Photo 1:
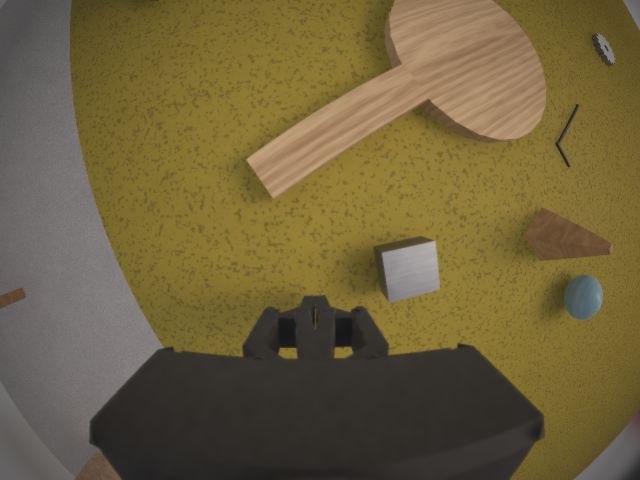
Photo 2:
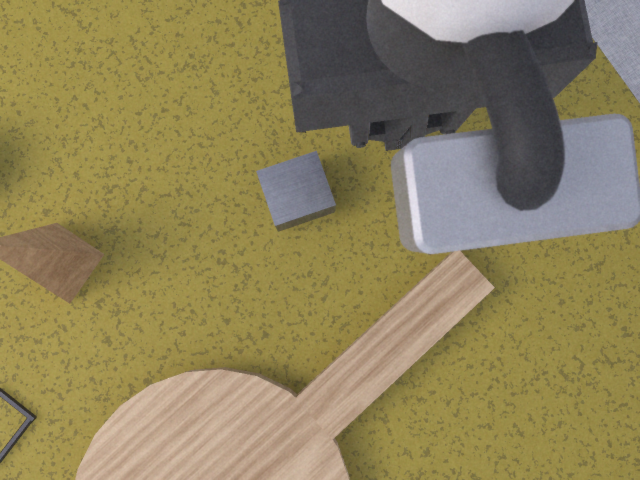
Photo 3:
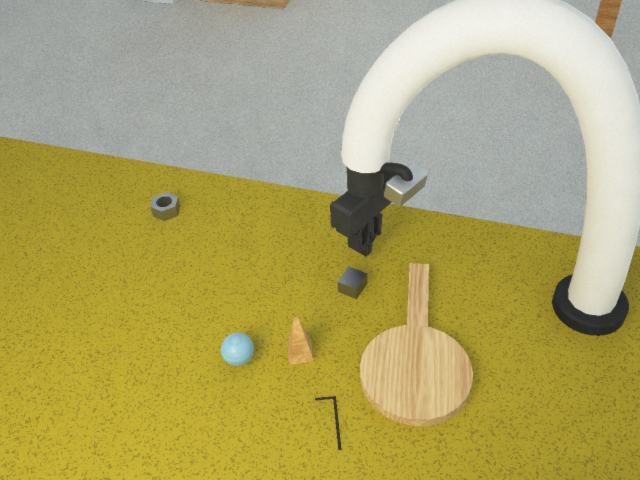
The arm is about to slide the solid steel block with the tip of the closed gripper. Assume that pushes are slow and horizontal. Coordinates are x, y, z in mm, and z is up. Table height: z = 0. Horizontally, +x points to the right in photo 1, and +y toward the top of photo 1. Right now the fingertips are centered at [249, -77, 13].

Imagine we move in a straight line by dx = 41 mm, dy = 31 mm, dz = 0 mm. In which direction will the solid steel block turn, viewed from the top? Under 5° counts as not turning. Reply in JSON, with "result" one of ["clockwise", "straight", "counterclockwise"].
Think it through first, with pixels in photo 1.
The push goes from [315, 308] to [387, 255].
In photo 1, it goes mostly right.
The center of mass is at [406, 267].
The push's line passes above the center of mass.
Pushing right, above the center of mass, turns it clockwise.
Answer: {"result": "clockwise"}
